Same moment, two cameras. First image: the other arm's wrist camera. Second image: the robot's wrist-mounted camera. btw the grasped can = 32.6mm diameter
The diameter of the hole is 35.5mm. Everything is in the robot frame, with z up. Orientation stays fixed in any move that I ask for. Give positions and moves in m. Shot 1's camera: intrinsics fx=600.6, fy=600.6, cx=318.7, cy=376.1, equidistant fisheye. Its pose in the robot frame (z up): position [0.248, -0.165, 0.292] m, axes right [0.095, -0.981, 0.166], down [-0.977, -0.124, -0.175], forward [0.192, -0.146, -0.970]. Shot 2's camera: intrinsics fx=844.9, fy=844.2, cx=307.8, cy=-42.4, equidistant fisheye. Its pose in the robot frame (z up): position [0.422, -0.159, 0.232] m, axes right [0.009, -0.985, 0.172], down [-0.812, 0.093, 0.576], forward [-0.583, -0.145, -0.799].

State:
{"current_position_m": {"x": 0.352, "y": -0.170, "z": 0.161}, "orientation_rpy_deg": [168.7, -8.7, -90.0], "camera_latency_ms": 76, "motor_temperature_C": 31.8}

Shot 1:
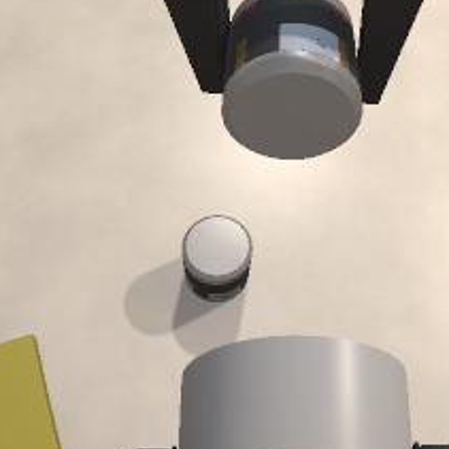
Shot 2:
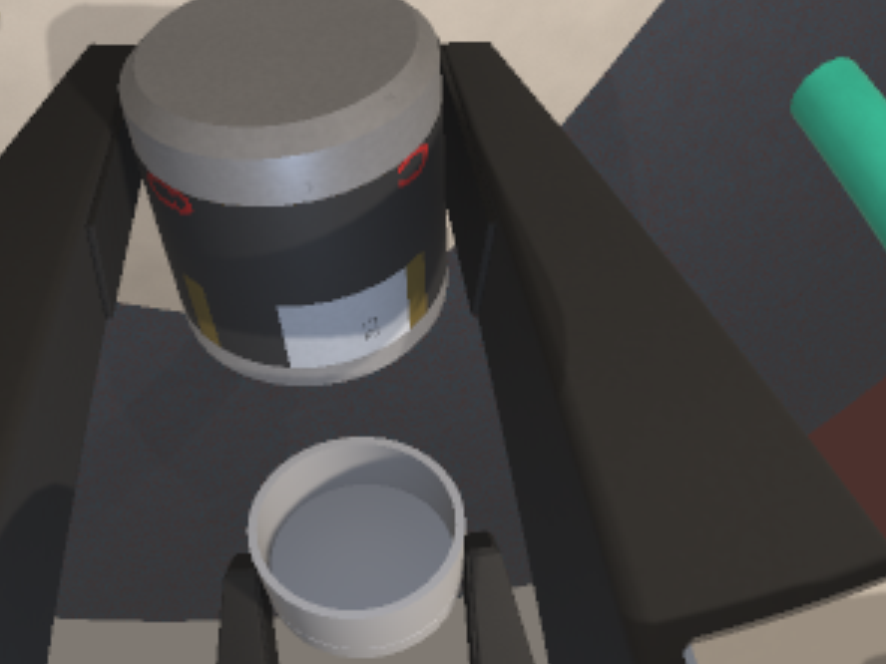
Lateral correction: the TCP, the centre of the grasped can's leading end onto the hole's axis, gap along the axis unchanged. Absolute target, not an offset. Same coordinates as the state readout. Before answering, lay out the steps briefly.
Now at {"x": 0.352, "y": -0.170, "z": 0.161}
Move by {"x": 0.000, "y": 0.000, "z": 0.001}
x: 0.352 + 0.000 = 0.352
y: -0.170 + 0.000 = -0.170
z: 0.161 + 0.001 = 0.162
Answer: {"x": 0.352, "y": -0.170, "z": 0.162}
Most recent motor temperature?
31.8 C
